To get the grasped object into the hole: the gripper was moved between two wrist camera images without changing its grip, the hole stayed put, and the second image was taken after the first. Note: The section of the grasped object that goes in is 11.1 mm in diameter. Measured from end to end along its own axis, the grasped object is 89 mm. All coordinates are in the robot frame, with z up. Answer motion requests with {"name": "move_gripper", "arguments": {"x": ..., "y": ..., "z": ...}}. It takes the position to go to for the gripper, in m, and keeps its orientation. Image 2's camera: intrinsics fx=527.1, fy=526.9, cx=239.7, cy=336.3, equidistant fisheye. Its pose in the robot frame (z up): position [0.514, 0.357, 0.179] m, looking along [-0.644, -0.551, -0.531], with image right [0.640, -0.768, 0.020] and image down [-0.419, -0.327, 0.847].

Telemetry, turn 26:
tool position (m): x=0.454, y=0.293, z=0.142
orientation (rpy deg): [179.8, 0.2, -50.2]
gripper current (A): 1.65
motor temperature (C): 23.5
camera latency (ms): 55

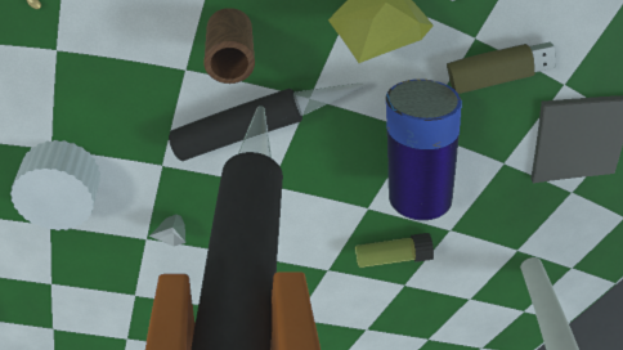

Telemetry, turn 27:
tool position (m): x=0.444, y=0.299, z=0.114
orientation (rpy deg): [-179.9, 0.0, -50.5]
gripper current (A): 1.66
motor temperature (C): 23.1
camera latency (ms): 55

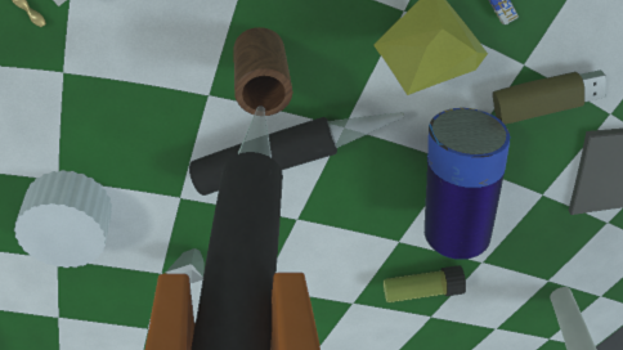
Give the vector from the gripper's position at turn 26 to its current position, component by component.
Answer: x=-0.010, y=0.006, z=-0.028
